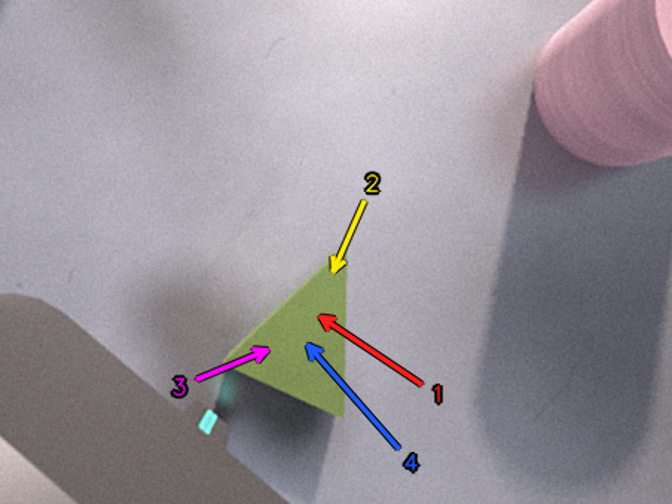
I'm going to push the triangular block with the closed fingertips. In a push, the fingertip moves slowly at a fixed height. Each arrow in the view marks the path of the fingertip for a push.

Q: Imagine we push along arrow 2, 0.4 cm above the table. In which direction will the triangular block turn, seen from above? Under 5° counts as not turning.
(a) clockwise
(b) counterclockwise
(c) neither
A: c

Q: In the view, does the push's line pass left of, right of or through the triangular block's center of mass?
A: Through it

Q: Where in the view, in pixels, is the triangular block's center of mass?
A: (304, 336)

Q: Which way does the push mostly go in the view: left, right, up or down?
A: down
